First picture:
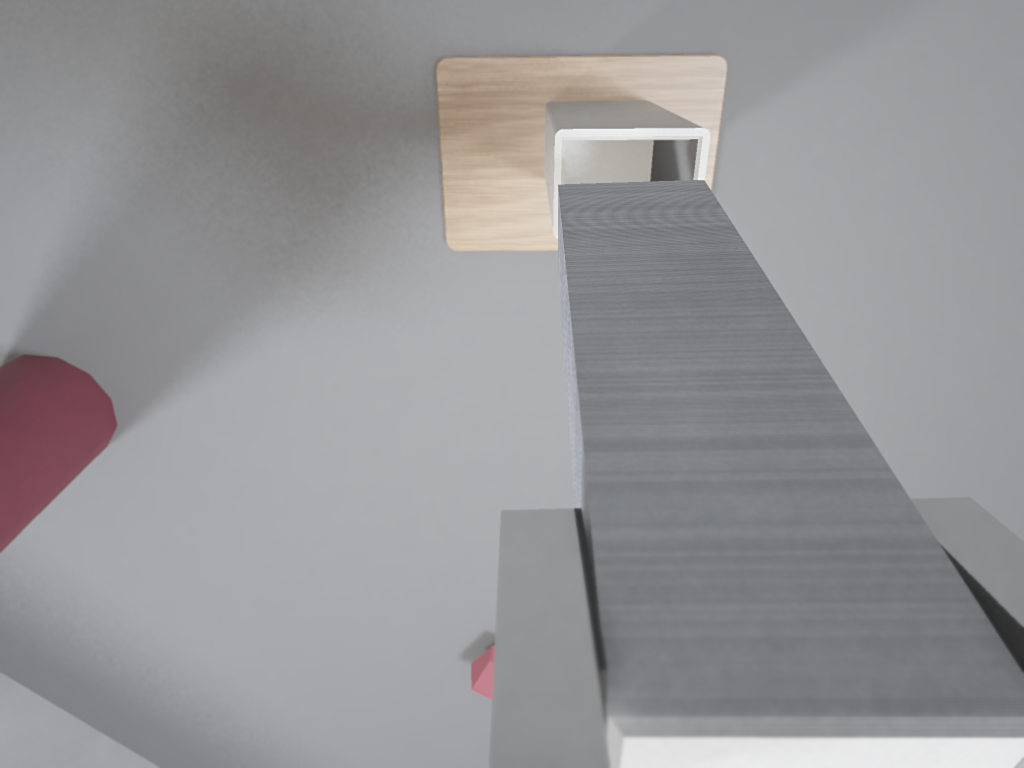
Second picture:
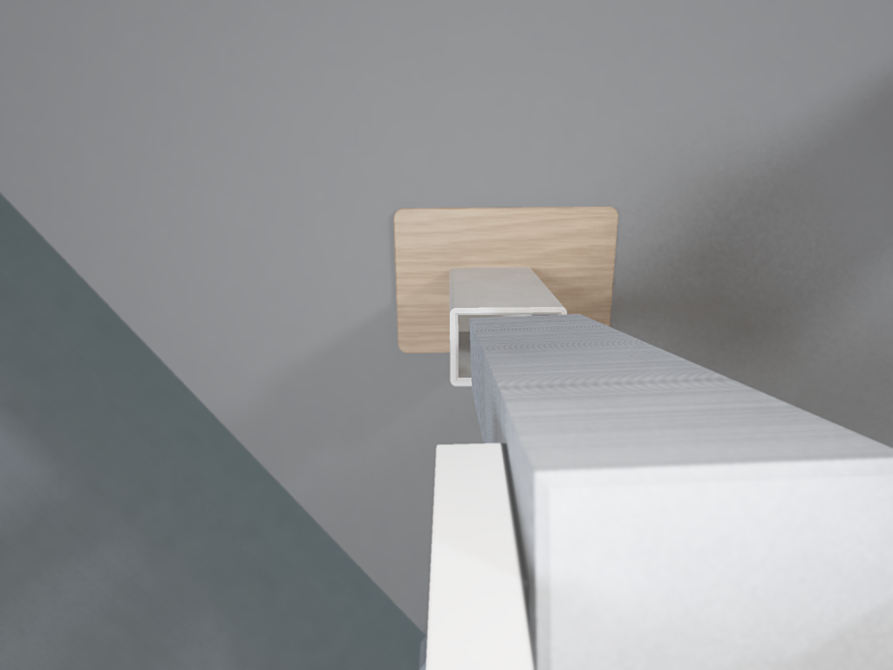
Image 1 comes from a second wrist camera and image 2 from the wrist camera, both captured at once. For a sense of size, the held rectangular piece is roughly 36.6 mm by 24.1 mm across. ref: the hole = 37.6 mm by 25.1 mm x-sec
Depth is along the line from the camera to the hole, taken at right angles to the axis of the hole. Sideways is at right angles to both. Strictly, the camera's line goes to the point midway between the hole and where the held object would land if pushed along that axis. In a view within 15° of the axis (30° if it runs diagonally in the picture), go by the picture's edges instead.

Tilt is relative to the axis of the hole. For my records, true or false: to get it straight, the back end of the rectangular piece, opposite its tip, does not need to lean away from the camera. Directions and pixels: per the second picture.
False
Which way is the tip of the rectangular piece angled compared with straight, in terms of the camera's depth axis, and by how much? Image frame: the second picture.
Away from the camera, 7.2°
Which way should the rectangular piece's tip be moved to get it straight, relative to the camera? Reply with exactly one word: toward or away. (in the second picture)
toward
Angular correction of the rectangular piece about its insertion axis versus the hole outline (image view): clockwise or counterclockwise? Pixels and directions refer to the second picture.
clockwise
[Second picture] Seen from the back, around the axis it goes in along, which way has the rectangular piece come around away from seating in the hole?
Counterclockwise
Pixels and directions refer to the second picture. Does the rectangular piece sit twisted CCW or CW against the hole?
It sits twisted 1.6° CCW.
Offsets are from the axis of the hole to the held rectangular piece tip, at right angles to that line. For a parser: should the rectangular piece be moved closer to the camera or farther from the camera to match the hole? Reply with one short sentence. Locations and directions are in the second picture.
It should be moved farther from the camera.
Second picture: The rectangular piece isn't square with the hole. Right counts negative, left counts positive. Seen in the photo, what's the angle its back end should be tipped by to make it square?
3.4°
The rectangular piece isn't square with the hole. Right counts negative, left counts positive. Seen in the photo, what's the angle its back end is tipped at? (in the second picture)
-3.4°
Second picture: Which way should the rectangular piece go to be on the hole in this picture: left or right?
left
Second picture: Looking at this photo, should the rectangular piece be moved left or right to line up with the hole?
It should be moved left.
